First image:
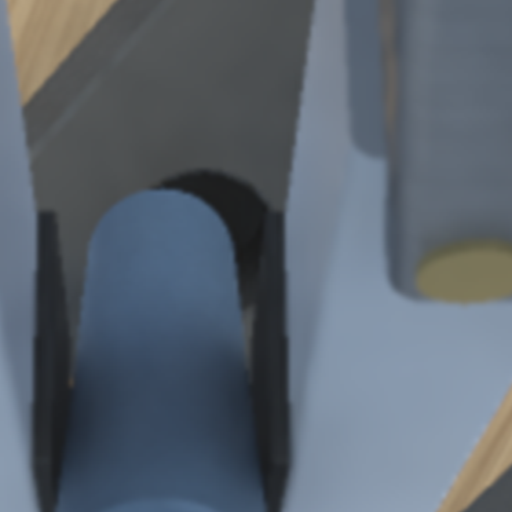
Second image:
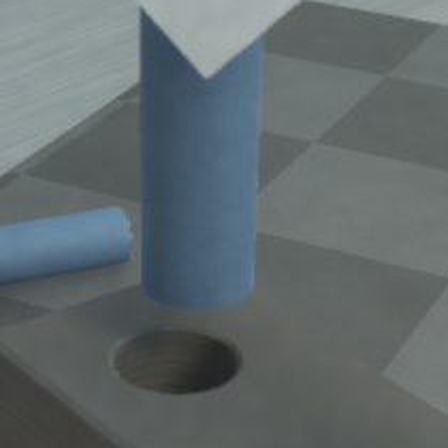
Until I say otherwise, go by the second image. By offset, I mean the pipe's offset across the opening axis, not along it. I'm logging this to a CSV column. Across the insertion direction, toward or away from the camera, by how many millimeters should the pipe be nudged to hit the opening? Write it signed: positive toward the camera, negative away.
3.6
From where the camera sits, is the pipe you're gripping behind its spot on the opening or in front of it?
Behind
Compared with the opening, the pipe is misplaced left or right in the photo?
Right
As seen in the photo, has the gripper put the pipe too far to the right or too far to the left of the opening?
It has put it too far to the right.
